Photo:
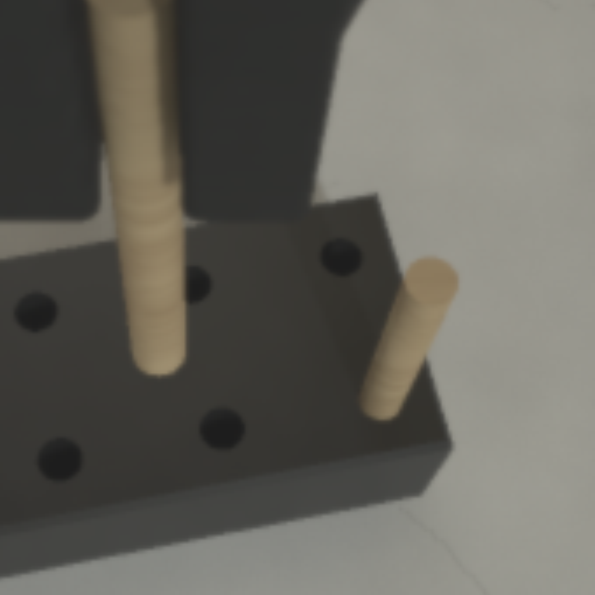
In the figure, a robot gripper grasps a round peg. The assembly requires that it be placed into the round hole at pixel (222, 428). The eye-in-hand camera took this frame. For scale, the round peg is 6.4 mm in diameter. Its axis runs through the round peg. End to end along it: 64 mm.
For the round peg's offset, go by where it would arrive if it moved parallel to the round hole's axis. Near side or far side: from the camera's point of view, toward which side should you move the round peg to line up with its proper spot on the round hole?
Far side
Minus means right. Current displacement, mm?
8.3 mm
